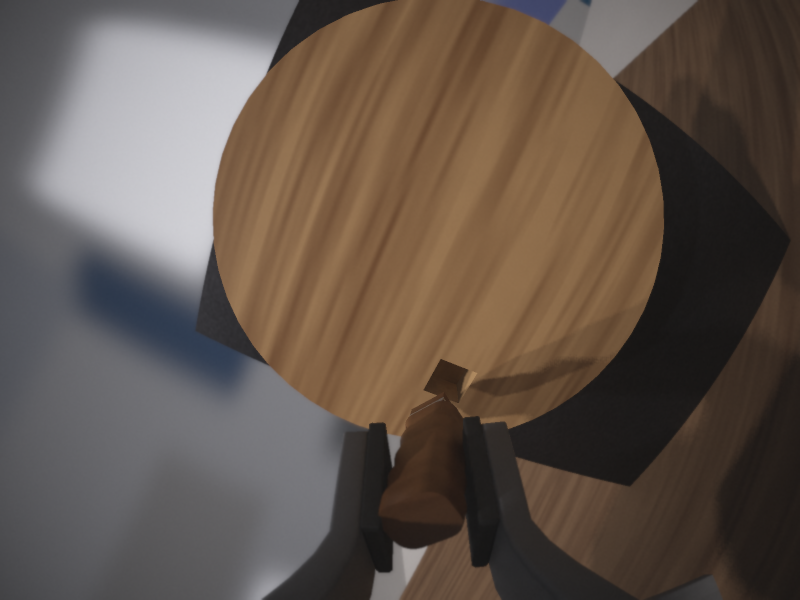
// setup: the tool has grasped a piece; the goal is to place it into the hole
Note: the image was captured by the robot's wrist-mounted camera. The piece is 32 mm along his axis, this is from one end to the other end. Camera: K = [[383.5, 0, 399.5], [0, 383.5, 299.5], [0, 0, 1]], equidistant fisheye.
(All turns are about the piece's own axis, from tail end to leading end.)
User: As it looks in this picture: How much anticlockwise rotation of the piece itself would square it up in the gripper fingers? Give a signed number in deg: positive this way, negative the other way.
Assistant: -28.8

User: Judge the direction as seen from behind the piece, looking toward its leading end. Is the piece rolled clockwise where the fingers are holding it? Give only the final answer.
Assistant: no

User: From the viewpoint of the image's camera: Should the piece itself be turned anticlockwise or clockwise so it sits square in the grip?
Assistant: clockwise

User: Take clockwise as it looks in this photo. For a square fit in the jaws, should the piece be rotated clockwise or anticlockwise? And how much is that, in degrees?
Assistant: clockwise, 28.8°
